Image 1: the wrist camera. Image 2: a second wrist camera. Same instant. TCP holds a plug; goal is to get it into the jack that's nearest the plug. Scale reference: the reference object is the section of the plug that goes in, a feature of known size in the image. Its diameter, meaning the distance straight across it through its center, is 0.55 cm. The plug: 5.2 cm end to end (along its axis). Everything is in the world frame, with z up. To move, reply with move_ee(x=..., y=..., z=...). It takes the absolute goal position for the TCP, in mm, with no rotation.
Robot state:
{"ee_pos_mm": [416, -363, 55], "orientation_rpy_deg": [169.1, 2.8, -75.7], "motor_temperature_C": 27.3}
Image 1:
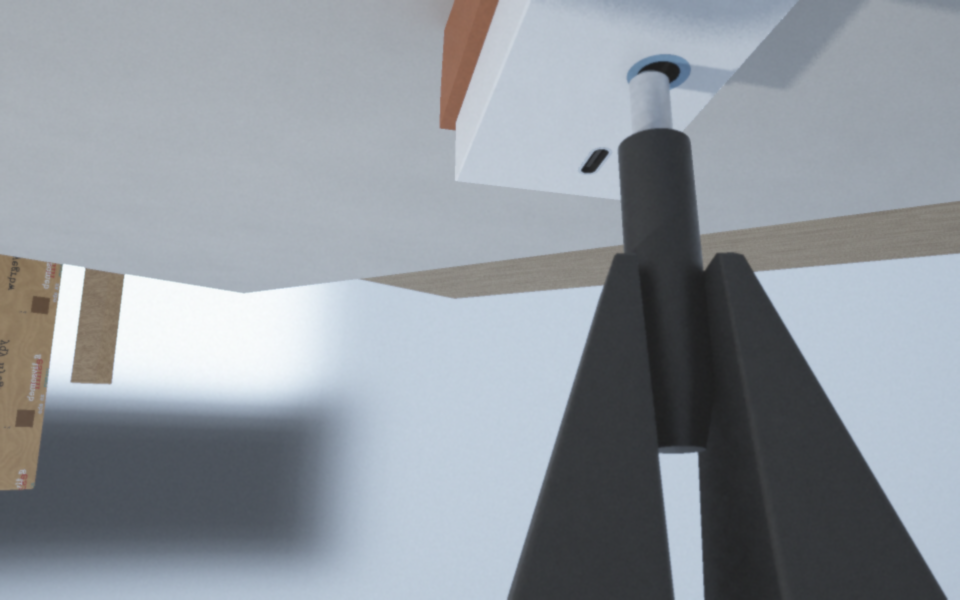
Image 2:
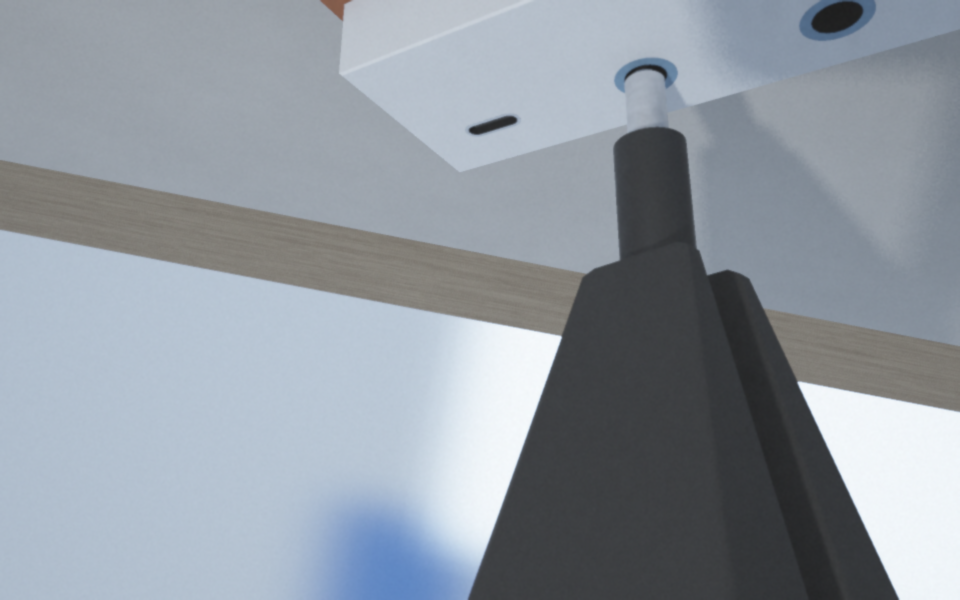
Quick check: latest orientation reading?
[169.1, 2.8, -75.7]
